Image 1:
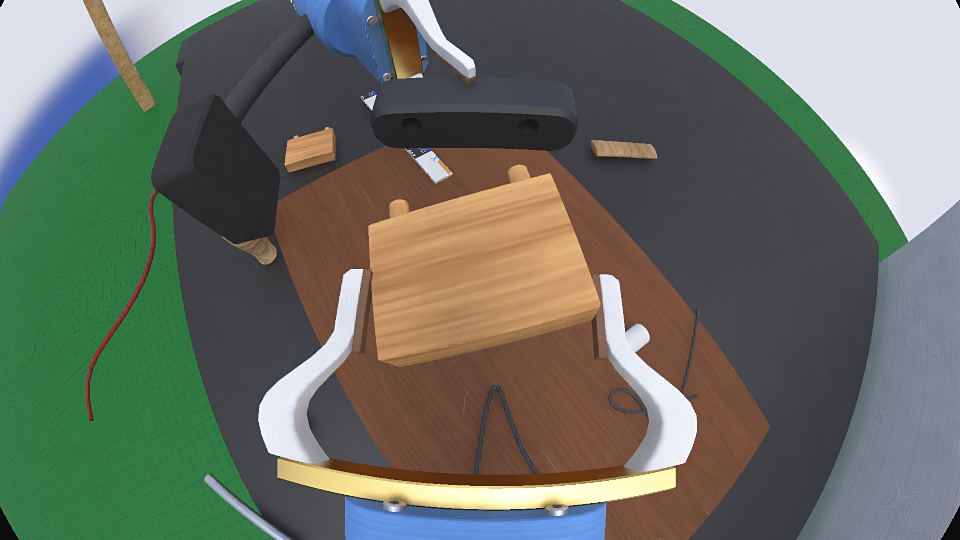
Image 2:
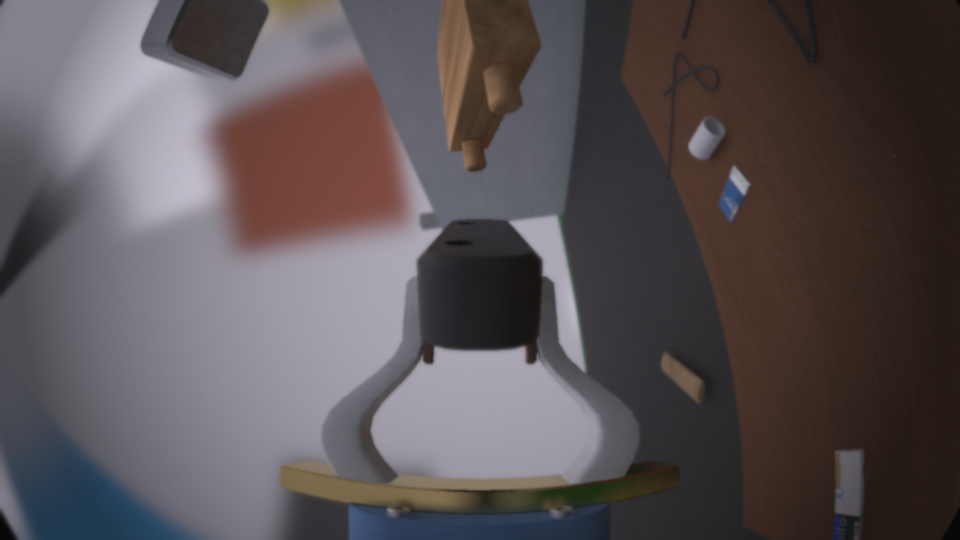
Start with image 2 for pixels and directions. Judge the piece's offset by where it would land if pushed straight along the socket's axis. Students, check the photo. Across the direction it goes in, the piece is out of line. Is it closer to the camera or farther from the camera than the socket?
Closer
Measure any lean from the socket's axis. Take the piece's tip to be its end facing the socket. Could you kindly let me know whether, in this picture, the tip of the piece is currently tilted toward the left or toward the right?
The tip is tilted toward the right.
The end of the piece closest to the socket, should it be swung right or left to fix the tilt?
It should be swung left.
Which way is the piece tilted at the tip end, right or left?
Right
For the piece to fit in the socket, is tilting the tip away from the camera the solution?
Yes
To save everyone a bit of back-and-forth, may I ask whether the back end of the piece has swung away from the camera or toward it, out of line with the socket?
Away
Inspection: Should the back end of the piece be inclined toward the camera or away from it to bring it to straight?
The back end should be inclined 13° toward the camera.
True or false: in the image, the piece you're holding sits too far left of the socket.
False
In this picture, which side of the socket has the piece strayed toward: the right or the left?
It has strayed toward the right.
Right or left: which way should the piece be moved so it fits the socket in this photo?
left
